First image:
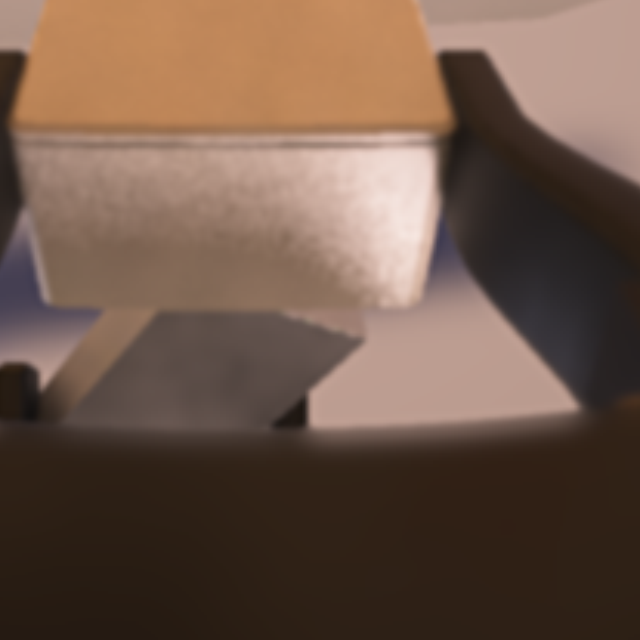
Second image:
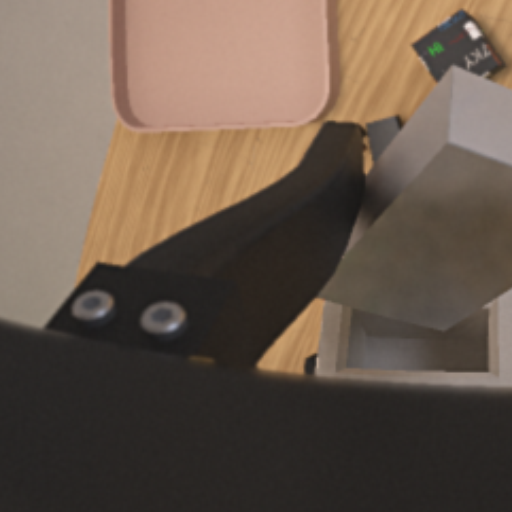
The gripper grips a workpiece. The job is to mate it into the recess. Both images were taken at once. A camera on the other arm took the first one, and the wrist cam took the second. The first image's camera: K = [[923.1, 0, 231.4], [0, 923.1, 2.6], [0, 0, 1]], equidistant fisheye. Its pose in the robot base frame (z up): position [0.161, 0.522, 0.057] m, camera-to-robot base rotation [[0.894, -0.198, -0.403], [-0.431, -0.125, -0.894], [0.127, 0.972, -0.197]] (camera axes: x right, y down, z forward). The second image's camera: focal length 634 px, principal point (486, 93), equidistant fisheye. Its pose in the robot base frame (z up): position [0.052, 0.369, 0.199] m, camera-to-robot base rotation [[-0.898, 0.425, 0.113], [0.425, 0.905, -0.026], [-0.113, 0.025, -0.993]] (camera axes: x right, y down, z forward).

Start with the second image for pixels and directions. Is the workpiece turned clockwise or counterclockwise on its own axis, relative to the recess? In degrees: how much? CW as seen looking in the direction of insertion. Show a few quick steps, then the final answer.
Across its tip, its midline runs from (313, 264) to (445, 302)
Matched to the recess, that would run from (313, 266) to (445, 300)
So it's rolled about 1° clockwise
Answer: clockwise, 1°
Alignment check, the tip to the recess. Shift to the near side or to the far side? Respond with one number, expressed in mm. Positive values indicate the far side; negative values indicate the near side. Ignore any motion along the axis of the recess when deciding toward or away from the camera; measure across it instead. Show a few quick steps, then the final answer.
The second image: tip at (381, 284), recess at (418, 335)
The first image: tip at (278, 274), recess at (231, 225)
Let g be the gap along the axis, d the offset away from the second image's camera, and s the offset to the right in the second image
s ≈ -4.9 mm
In the second image it looks 12.5 mm out along the axis: 0.35 g + 0.94 d + 0.04 s = 12.5
In the first image it looks 7.5 mm out along the axis: 0.7 g - 0.68 d - 0.22 s = 7.5
Solving: g = 16.4 mm, d = 7.4 mm
Answer: -7.4
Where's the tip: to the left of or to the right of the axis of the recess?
left
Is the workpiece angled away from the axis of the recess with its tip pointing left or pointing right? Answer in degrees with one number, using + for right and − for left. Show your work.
Tip at (381, 284)
50 mm back along its center line: (504, 174)
If it were straight, that would be at (342, 147)
The difference has a component of 153.3 px right
At about 6.43 px/mm, that's 153.3 / 6.43 = 23.8 mm
Its back end leans asin(23.8 / 50) = 28° that way, so its tip points left
Answer: -28
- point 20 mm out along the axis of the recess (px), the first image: (231, 317)
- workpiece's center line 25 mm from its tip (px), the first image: (198, 358)
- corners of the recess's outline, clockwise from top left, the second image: (350, 301), (489, 304), (490, 369), (344, 365)
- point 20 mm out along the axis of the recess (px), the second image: (410, 303)
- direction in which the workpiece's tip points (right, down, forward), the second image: [-0.51, 0.58, 0.64]
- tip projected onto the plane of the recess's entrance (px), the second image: (390, 313)
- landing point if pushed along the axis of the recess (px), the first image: (282, 196)
